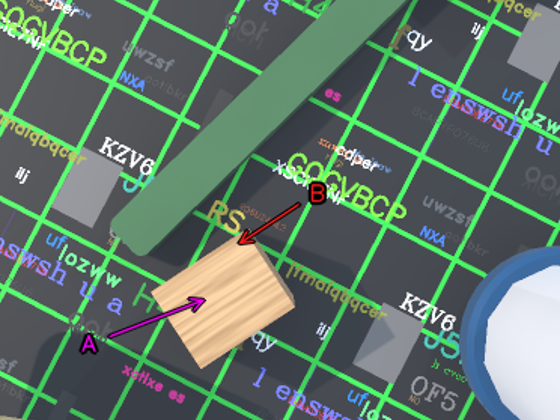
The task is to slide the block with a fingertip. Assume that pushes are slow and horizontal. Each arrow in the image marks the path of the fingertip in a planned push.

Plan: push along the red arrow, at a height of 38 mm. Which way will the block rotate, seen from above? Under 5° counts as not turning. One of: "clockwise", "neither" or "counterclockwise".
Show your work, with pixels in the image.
The push goes from [298, 204] to [240, 242].
In the image, it goes mostly left.
The center of mass is at [226, 294].
The push's line passes above the center of mass.
Pushing left, above the center of mass, turns it counterclockwise.
Answer: counterclockwise
